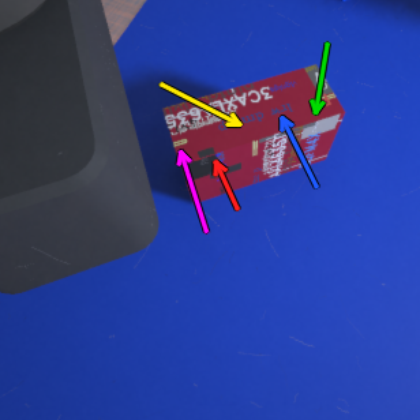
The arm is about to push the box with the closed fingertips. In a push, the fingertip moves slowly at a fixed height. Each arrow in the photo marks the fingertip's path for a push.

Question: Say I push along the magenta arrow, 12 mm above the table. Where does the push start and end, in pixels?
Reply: From (206, 231) to (180, 151)

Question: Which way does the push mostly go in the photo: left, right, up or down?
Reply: up

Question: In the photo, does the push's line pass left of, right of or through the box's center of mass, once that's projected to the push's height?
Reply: Left of it

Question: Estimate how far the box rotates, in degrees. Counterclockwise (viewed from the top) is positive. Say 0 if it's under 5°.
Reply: -40
